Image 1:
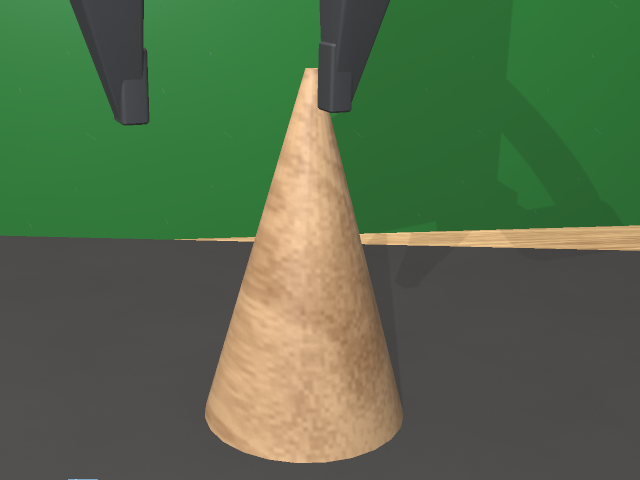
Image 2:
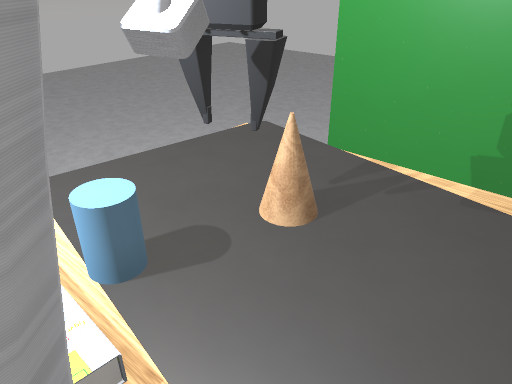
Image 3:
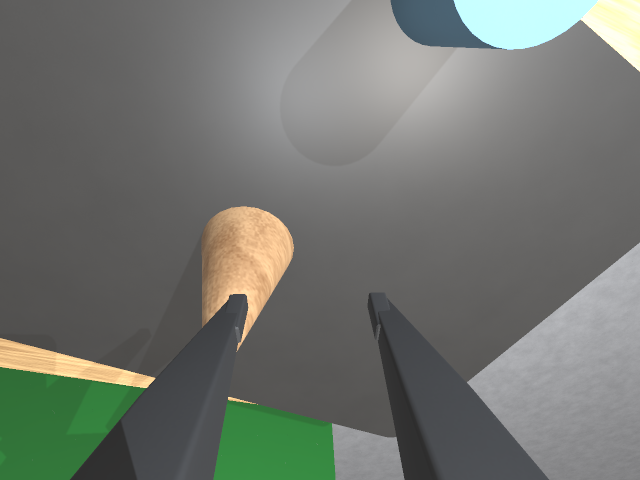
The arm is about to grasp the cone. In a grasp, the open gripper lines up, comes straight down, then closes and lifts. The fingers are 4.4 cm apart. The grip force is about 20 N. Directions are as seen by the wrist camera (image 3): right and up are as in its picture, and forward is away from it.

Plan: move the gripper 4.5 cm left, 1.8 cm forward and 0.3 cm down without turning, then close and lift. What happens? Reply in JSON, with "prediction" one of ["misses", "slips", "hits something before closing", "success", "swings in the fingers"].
{"prediction": "misses"}

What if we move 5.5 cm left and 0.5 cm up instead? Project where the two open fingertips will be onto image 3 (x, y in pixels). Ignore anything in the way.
(96, 288) and (218, 286)

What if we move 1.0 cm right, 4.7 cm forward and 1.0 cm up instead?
(288, 264) and (373, 263)
